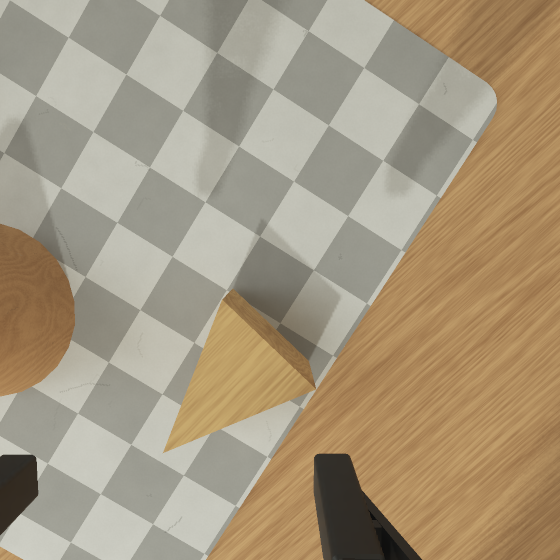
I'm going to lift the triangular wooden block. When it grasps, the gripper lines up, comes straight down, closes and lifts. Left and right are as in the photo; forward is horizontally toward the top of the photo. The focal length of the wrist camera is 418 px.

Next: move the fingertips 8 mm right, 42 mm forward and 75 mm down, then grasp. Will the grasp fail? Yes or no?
Yes

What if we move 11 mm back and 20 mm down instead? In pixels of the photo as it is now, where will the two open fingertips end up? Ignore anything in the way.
[81, 473] and [307, 472]

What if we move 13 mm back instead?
[41, 528] and [313, 527]
